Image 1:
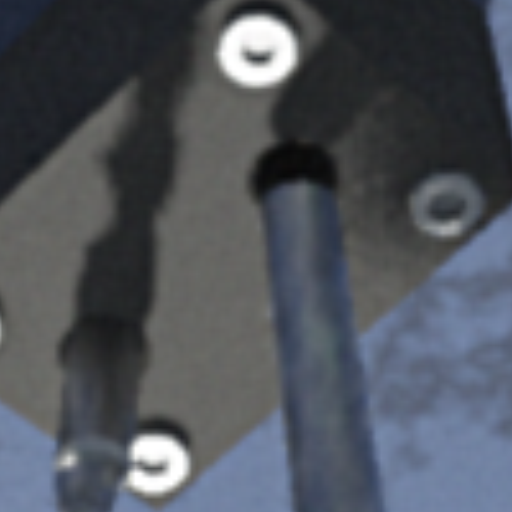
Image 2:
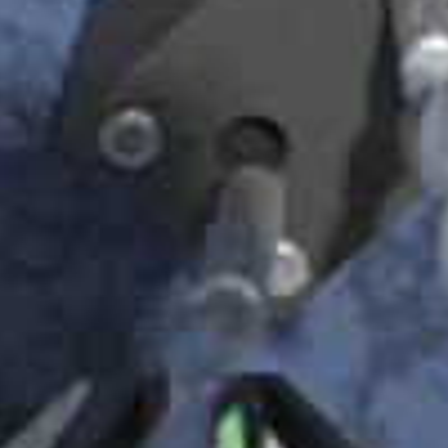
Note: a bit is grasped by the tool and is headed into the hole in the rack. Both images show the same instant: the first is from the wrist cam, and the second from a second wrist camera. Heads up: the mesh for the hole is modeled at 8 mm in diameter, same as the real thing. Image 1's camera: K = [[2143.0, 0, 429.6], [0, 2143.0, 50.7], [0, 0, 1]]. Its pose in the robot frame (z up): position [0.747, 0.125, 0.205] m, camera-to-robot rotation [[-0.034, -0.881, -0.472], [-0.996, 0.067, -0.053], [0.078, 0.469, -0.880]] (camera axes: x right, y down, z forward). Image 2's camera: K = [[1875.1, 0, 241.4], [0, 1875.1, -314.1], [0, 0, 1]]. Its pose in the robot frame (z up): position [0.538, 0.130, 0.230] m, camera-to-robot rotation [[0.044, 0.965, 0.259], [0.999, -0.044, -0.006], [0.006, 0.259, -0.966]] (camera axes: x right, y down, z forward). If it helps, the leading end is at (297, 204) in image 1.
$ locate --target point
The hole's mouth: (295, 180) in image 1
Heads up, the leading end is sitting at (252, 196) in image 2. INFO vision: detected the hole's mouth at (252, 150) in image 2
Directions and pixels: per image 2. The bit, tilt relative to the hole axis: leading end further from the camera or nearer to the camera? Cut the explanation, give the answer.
further
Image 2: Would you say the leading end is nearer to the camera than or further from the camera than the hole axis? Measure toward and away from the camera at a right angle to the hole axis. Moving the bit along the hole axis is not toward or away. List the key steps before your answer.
Image 2: leading end at (252, 196), hole at (252, 150)
Image 1: leading end at (297, 204), hole at (295, 180)
Let g be the gap along the axis, d the offset away from image 2's camera, and s the offset to the right in image 2
s ≈ -0.1 mm
In image 2 it looks 4.9 mm out along the axis: 0.48 g + 0.88 d = 4.9
In image 1 it looks 2.2 mm out along the axis: 0.52 g - 0.85 d = 2.2
Solving: g = 7.0 mm, d = 1.7 mm
Answer: further
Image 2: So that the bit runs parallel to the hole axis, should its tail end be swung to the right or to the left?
right
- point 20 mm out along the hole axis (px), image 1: (300, 304)
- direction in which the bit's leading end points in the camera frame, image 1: [-0.14, -0.68, 0.72]
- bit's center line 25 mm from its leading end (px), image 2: (237, 264)
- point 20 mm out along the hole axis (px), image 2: (255, 246)
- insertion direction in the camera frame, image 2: [-0.01, -0.26, 0.97]
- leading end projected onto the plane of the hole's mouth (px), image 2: (252, 163)
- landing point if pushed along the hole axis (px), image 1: (295, 163)
